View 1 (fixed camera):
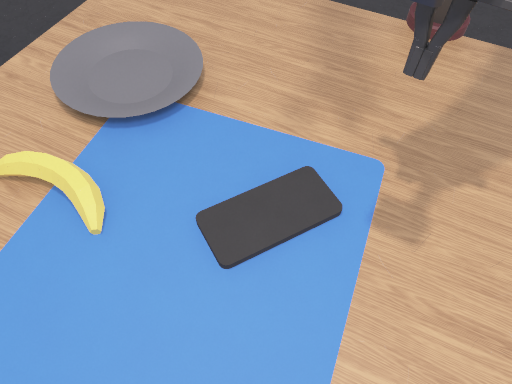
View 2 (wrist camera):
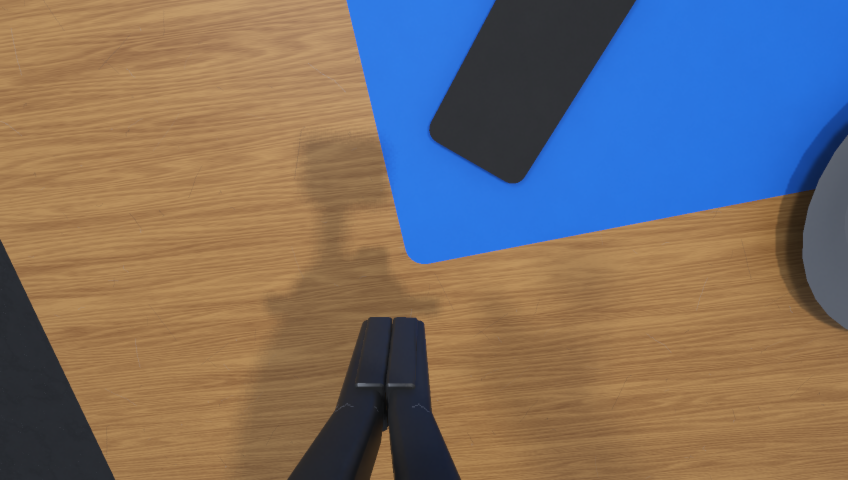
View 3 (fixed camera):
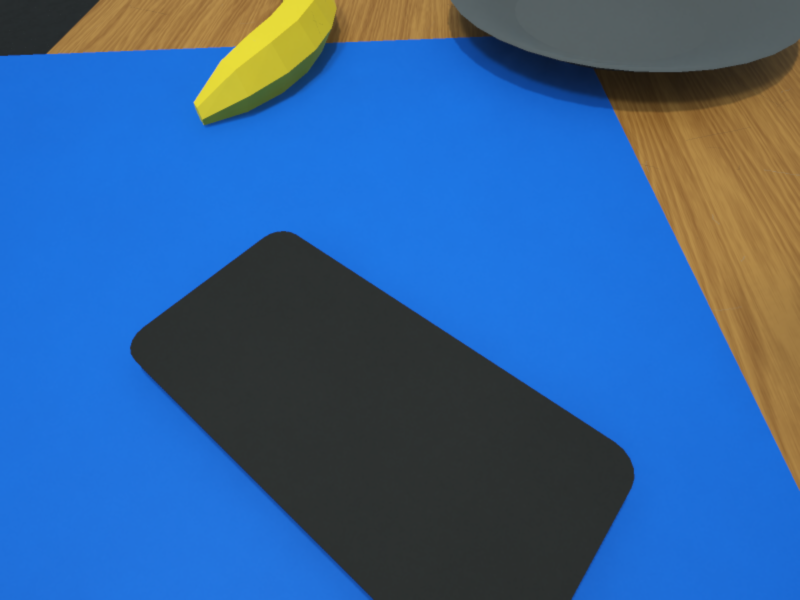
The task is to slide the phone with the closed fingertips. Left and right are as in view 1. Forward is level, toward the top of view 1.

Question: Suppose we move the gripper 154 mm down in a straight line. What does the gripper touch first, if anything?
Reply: The table
